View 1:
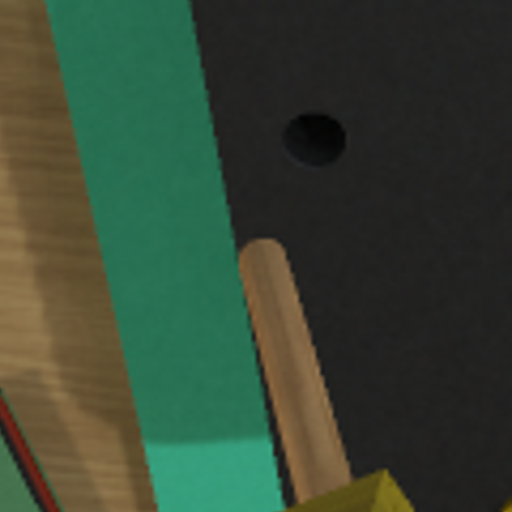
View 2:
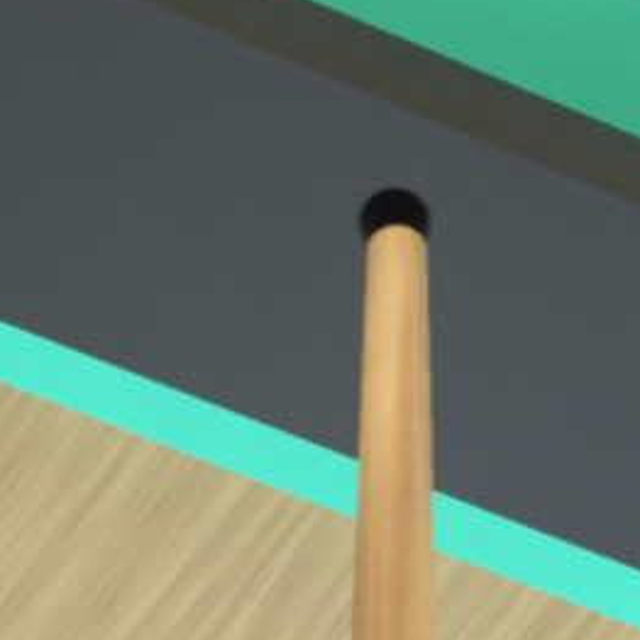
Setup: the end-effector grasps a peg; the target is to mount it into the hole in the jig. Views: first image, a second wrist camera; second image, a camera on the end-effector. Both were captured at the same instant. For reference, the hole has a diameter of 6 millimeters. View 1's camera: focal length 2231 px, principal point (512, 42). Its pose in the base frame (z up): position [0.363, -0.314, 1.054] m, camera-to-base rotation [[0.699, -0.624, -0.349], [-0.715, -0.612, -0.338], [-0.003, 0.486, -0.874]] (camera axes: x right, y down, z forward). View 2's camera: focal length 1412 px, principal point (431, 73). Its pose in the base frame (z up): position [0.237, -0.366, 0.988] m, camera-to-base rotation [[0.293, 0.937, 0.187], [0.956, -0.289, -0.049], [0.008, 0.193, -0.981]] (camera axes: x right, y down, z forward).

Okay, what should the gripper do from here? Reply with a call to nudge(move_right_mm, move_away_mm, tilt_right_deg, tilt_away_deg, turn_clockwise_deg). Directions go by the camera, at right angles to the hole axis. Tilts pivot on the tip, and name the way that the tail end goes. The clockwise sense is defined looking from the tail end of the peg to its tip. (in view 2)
nudge(-0.3, 3.6, -1, -15, 0)
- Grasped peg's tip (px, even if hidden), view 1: (261, 258)
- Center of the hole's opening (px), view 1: (314, 141)
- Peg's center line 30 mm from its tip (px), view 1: (308, 431)
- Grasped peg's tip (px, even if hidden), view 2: (397, 247)
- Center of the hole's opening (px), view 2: (394, 222)
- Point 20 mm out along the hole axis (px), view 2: (389, 305)
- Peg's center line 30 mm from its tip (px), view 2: (394, 559)
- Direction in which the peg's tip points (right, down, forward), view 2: [-0.02, -0.44, 0.90]
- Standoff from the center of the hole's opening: 17.7 mm
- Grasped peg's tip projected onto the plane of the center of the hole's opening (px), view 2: (400, 182)
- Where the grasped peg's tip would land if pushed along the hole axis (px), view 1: (280, 152)
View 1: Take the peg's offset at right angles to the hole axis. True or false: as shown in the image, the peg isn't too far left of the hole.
False
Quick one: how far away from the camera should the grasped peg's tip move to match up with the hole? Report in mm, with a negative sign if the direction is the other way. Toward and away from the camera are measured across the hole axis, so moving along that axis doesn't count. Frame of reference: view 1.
-1.8
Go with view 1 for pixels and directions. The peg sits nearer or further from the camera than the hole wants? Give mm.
Further, 1.8 mm.
